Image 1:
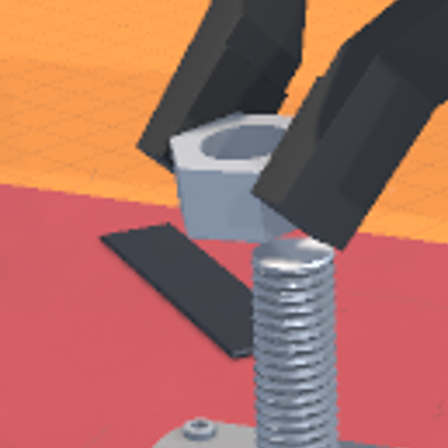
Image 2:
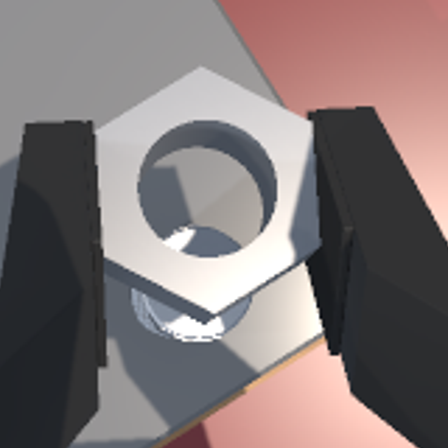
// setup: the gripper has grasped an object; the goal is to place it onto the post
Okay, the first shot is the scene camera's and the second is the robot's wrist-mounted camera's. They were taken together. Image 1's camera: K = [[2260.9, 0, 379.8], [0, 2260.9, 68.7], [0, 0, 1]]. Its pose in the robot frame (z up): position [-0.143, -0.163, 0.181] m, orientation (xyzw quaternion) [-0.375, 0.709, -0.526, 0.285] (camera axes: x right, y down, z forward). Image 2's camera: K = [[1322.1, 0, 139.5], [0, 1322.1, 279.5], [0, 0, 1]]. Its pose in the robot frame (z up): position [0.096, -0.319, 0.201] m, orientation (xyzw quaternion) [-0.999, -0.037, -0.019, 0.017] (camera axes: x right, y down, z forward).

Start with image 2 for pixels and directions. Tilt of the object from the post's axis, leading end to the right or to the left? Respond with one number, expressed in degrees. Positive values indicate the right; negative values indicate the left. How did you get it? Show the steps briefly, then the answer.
Leading end at (198, 210)
10 mm back along its center line: (207, 188)
If it were straight, that would be at (207, 200)
The difference has a component of 0.2 px to the left
At about 11.33 px/mm, that's 0.2 / 11.33 = 0.0 mm
Its rear end leans asin(0.0 / 10) = 0° that way
=> 0

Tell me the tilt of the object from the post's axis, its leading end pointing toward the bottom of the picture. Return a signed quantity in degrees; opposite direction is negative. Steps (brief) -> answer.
Leading end at (198, 210)
10 mm back along its center line: (207, 188)
If it were straight, that would be at (207, 200)
The difference has a component of 12.2 px toward the top of the picture
At about 11.33 px/mm, that's 12.2 / 11.33 = 1.1 mm
Its rear end leans asin(1.1 / 10) = 6° that way, so its leading end points toward the bottom of the picture
=> 6

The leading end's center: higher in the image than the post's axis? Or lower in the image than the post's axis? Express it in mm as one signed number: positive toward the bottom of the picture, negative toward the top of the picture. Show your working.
Leading end at (198, 210), post at (198, 283)
Gap along the axis ≈ 7.5 mm
Pushed straight on, it lands at (192, 216)
Its miss has a component of 66.2 px toward the top of the picture
Scale that way ≈ 9.87 px/mm
Offset = 66.2 / 9.87 = 6.7 mm
=> -6.7

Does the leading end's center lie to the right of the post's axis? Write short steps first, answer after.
Leading end at (198, 210), post at (198, 283)
Gap along the axis ≈ 7.5 mm
Pushed straight on, it lands at (192, 216)
Its miss has a component of 6.0 px to the left
Scale that way ≈ 9.86 px/mm
Offset = 6.0 / 9.86 = 0.6 mm
=> no

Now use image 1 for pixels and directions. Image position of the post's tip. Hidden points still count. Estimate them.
(292, 251)

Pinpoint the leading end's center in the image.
(253, 211)

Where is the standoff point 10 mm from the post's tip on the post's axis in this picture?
(291, 182)

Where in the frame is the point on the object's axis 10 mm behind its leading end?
(245, 143)

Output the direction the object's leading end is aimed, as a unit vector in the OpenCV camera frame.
[0.09, 0.93, 0.35]

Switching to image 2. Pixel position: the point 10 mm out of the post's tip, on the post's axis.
(207, 279)

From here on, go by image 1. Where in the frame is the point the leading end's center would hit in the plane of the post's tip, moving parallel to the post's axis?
(255, 263)
